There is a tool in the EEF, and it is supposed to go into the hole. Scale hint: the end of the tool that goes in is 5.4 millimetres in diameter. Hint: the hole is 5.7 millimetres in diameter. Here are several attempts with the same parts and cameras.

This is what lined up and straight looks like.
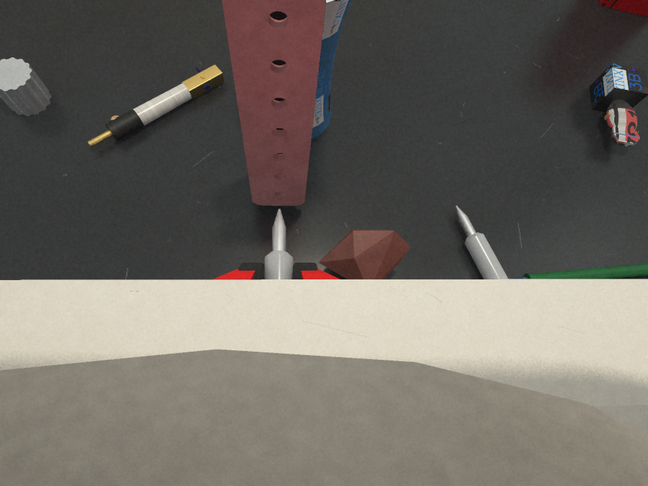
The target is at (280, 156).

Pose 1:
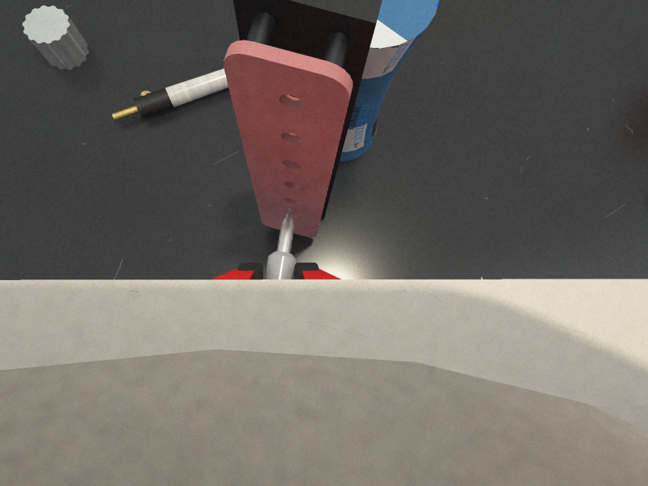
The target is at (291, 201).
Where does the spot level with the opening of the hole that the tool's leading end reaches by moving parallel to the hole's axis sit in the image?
(290, 206)
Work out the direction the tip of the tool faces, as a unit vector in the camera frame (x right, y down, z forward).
[0.13, -0.96, 0.24]
